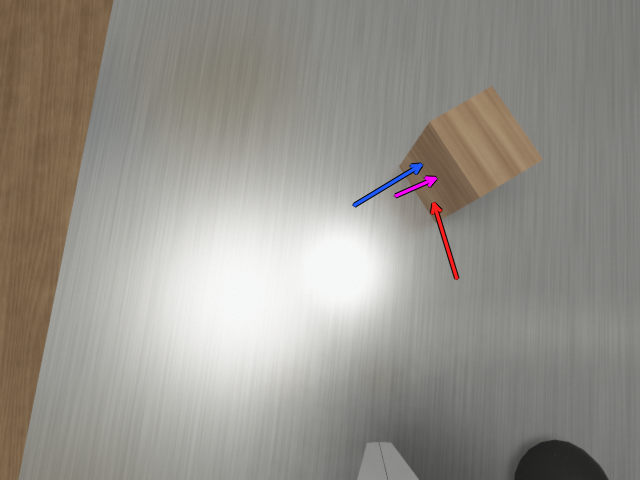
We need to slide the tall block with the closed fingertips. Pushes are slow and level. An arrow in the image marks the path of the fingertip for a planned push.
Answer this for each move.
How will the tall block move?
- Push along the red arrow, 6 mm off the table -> It slides, and turns clockwise by about 10° (seen from above).
